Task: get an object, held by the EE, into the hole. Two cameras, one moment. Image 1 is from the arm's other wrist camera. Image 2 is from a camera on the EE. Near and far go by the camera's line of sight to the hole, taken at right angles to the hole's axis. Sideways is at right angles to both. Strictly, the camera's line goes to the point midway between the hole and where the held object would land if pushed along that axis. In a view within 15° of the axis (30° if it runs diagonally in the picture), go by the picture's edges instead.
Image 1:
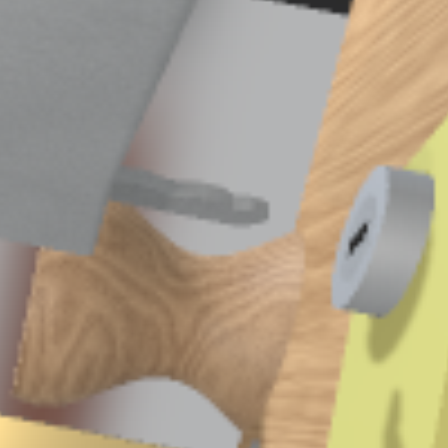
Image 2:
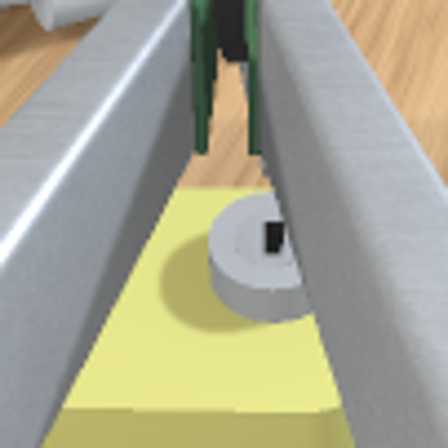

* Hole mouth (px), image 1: [358, 238]
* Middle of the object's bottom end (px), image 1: [265, 213]
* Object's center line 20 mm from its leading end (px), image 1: [140, 187]
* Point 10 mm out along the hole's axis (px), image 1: [293, 226]
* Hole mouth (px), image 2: [273, 237]
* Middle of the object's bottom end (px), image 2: [271, 170]
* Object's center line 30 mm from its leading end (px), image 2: [243, 27]
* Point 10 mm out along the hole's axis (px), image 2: [271, 187]
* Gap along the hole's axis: 14.9 mm
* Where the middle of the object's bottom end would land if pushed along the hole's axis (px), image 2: [273, 246]
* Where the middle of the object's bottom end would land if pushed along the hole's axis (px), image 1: [363, 232]
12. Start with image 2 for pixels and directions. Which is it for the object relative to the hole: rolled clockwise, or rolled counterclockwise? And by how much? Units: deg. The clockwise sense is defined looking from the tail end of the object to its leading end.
Can't tell exactly from this view: somewhere between 13° clockwise and 21° counterclockwise. I'd look again from closer, or from another side.
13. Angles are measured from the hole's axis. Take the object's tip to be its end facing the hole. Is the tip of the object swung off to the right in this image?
Yes.
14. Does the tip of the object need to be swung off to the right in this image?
No.
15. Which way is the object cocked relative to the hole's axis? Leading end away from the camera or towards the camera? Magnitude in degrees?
Away, 11°
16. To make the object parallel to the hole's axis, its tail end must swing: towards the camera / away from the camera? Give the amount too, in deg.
Away, 11°
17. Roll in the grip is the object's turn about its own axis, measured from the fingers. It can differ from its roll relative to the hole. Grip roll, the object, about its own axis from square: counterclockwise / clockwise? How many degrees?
Hard to tell from this view: somewhere between 14° clockwise and 20° counterclockwise. I'd look again from closer, or from another side.
